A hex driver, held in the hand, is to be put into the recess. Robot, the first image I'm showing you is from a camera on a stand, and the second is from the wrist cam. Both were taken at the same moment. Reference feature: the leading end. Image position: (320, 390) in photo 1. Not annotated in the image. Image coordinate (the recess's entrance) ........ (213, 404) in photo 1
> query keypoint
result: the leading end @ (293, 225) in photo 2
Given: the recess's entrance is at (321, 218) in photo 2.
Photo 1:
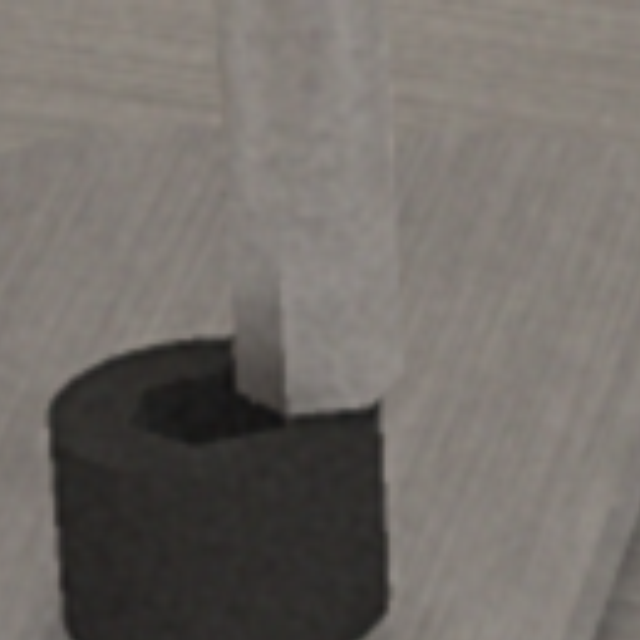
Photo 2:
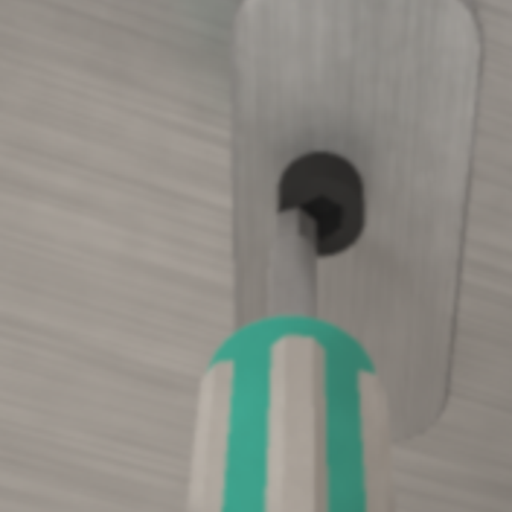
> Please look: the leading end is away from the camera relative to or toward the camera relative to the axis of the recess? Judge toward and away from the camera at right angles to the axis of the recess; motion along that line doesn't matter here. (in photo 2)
Away
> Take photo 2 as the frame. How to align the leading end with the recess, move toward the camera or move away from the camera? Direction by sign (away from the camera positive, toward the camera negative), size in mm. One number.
-1
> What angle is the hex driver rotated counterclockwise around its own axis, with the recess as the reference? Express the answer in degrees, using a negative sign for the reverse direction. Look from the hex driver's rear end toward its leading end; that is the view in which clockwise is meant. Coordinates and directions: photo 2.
-12
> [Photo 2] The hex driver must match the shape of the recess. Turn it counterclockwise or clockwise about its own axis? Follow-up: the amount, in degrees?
Counterclockwise, 12°
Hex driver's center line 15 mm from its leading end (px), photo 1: (303, 75)
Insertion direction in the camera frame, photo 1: [0.10, 0.85, 0.52]
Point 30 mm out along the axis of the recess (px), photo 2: (323, 313)
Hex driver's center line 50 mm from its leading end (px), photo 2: (291, 400)
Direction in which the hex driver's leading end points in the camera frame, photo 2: [-0.02, -0.60, 0.80]
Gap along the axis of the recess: 0 mm
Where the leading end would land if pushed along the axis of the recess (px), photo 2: (293, 225)
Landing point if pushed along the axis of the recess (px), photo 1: (320, 393)
